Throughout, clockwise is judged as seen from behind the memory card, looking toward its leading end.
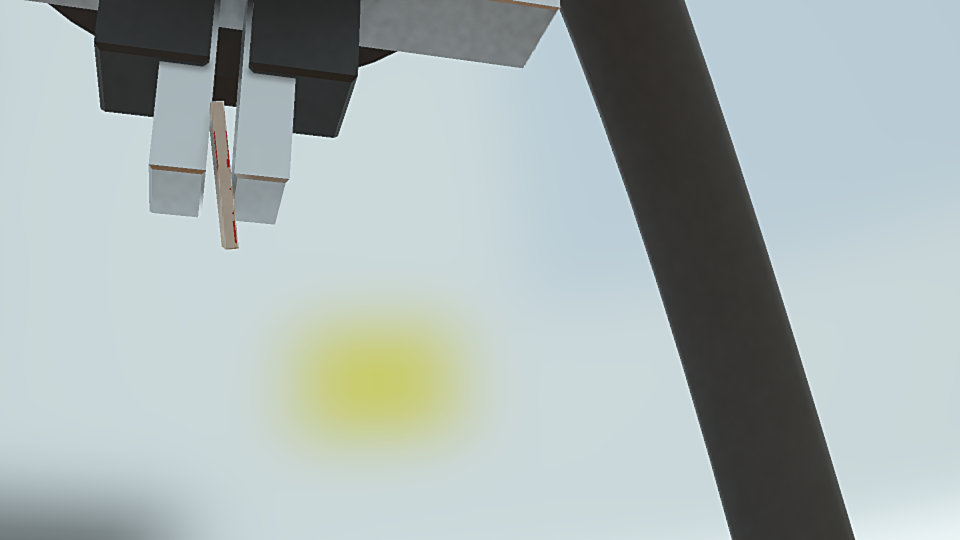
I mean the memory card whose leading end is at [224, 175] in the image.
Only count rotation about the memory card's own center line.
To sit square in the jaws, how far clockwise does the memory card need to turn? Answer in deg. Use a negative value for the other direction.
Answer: -11
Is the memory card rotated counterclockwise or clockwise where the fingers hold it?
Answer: clockwise
